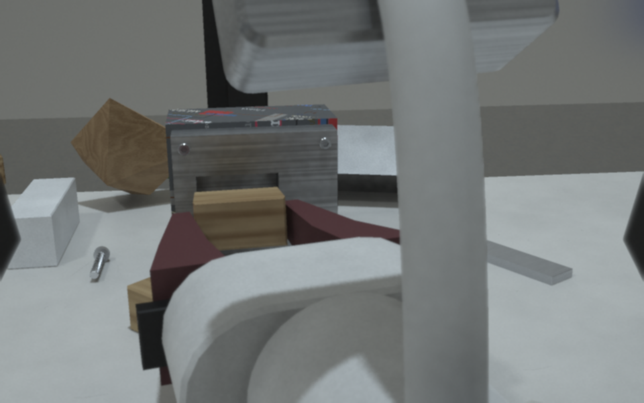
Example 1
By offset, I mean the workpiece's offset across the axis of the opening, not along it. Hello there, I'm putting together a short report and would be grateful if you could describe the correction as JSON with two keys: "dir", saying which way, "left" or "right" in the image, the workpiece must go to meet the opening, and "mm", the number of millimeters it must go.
{"dir": "right", "mm": 1.3}

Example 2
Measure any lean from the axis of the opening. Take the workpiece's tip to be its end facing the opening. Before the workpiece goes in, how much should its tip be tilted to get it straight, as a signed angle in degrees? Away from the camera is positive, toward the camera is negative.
-9°
